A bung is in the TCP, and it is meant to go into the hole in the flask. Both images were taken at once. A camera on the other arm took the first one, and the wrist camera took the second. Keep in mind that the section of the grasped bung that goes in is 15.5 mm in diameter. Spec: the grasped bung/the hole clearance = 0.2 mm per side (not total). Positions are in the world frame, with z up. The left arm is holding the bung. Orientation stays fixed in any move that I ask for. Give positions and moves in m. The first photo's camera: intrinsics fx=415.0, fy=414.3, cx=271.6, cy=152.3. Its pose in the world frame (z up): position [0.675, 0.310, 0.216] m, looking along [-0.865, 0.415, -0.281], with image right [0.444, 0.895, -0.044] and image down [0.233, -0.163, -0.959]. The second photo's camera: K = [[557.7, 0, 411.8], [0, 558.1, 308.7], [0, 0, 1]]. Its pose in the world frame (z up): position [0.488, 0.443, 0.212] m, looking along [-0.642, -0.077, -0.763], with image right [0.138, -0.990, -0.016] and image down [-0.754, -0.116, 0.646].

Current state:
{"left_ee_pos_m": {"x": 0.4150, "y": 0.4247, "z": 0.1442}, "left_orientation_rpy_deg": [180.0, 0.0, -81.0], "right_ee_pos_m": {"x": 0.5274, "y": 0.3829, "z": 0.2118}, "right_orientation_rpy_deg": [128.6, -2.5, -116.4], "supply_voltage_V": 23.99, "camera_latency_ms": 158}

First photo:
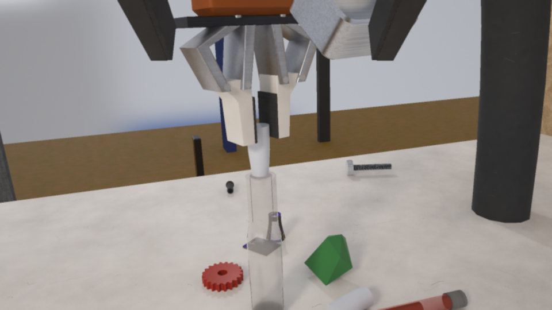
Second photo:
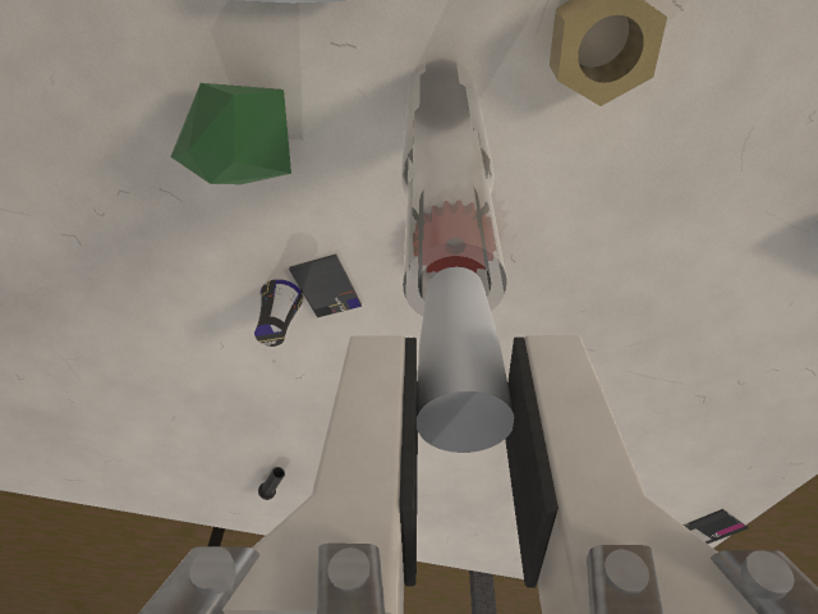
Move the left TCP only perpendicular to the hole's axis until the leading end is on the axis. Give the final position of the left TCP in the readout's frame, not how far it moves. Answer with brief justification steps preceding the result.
Now at {"x": 0.4150, "y": 0.4247, "z": 0.1442}
Move by {"x": 0.0000, "y": 0.0001, "z": 0.0000}
x: 0.4150 + 0.0000 = 0.4150
y: 0.4247 + 0.0001 = 0.4248
z: 0.1442 + 0.0000 = 0.1442
Answer: {"x": 0.4150, "y": 0.4248, "z": 0.1442}
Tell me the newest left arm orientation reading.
[180.0, 0.0, -81.0]
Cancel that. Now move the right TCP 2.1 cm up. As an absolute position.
{"x": 0.5274, "y": 0.3829, "z": 0.2328}
